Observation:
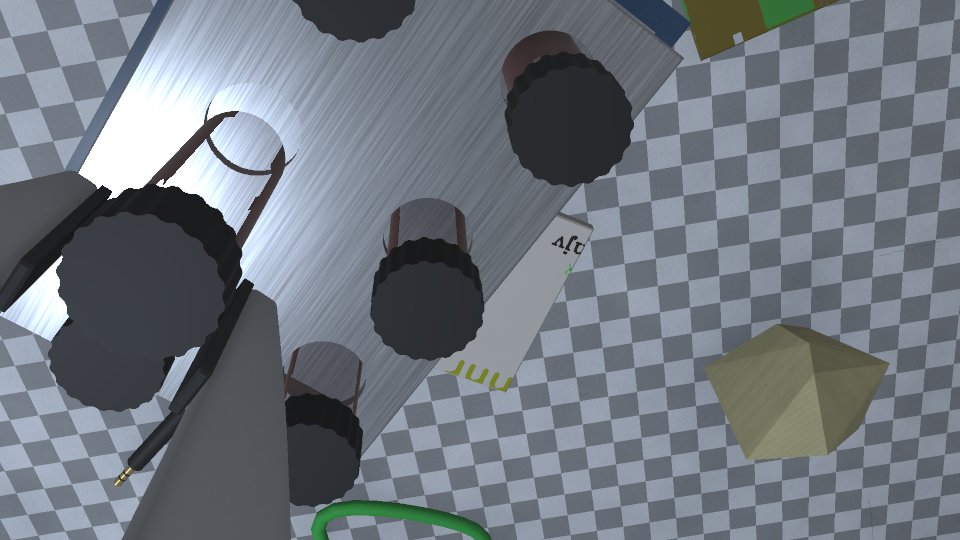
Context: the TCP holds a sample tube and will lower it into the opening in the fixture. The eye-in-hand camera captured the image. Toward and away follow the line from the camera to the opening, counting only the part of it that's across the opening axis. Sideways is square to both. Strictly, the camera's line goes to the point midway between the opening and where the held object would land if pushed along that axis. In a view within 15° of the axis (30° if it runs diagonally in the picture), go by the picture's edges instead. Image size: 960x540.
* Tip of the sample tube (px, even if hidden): [241, 153]
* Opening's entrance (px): [253, 130]
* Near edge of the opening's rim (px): [276, 91]
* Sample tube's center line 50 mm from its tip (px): [146, 281]
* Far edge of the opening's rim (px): [230, 168]
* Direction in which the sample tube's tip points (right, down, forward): [-0.03, -0.42, 0.91]
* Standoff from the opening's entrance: 13.7 mm
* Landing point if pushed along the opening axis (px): [255, 129]
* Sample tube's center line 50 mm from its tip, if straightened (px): [158, 293]
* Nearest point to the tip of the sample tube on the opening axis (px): [238, 155]
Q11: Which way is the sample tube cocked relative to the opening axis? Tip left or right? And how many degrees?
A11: Right, 2°
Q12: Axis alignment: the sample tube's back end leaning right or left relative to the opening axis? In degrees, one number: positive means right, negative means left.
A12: -2
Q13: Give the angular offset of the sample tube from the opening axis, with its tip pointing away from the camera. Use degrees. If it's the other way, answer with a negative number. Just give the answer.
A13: 1
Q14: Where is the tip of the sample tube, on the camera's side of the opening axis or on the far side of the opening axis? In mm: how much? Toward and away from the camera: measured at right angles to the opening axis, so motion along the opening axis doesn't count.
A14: Camera's side, 0.5 mm
